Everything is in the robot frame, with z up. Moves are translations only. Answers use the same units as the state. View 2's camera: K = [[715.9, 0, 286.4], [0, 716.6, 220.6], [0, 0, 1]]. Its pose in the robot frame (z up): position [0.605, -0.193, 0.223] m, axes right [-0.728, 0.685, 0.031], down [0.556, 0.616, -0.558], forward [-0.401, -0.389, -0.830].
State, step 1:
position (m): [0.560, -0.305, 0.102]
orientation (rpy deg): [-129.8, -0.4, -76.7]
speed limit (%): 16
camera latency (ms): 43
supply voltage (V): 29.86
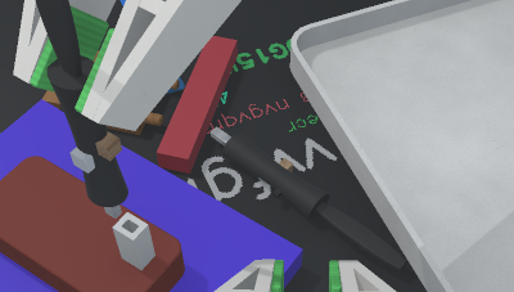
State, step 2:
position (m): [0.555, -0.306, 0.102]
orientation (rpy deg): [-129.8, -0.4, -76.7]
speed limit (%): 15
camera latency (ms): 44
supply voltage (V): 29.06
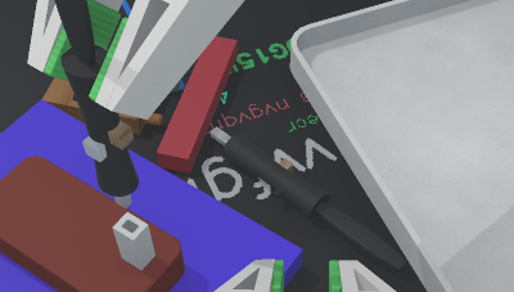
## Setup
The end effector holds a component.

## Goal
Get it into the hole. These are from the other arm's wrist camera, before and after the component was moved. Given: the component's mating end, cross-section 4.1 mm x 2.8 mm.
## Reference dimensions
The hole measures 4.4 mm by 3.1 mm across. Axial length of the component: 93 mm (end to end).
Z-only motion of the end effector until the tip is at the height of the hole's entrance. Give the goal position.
[0.555, -0.306, 0.090]
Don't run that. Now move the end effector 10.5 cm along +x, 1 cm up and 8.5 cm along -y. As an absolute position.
[0.660, -0.391, 0.112]
